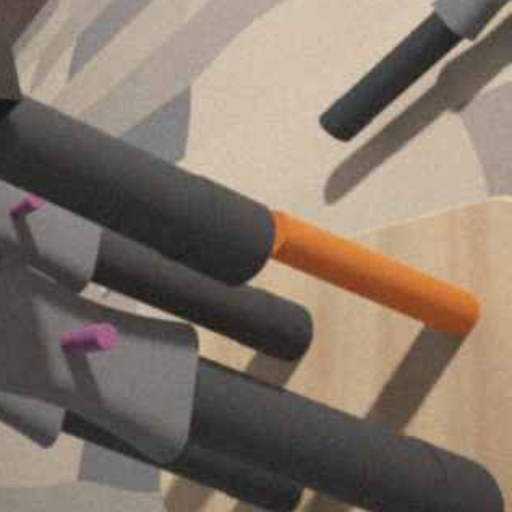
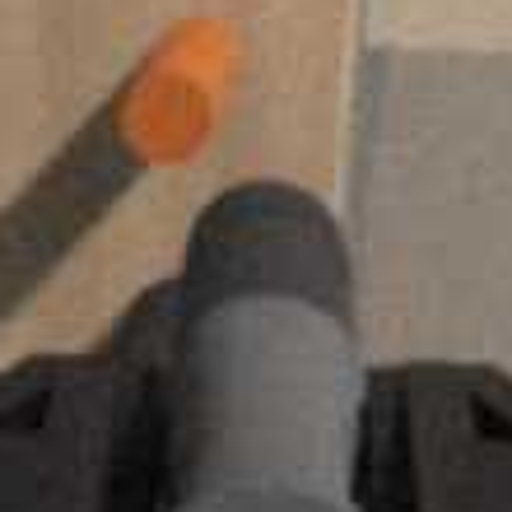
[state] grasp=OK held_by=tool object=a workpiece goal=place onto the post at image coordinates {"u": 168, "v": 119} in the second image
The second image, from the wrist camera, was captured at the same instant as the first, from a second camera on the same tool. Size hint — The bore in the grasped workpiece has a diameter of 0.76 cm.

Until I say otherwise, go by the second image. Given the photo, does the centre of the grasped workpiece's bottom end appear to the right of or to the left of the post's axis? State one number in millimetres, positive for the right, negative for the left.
8
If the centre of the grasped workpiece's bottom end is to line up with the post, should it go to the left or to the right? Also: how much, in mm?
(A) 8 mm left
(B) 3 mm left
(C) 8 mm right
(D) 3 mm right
A
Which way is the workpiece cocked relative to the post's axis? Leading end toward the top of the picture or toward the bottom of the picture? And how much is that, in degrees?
0.9 degrees down
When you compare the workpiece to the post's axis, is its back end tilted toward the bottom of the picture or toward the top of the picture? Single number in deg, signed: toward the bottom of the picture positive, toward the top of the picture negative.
-0.9
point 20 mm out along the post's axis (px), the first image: (150, 181)
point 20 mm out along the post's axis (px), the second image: (141, 174)
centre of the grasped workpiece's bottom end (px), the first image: (245, 244)
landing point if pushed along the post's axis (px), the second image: (271, 225)
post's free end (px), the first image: (270, 232)
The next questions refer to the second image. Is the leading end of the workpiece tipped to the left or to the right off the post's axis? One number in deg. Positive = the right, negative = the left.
-2.1
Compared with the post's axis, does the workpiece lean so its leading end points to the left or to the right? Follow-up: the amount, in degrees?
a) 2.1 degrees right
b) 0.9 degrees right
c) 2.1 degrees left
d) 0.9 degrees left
c
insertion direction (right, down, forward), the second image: [-0.01, -0.26, 0.97]
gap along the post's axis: 10 mm
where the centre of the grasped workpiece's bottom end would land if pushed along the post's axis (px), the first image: (309, 272)
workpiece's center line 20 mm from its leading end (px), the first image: (111, 183)
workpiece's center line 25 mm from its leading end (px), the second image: (263, 354)
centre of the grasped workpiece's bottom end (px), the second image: (266, 257)
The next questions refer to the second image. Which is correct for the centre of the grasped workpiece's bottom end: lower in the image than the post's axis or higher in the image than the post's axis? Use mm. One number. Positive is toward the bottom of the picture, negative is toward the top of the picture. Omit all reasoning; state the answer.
8
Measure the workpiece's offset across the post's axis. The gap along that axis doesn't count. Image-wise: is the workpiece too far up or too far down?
Too far down
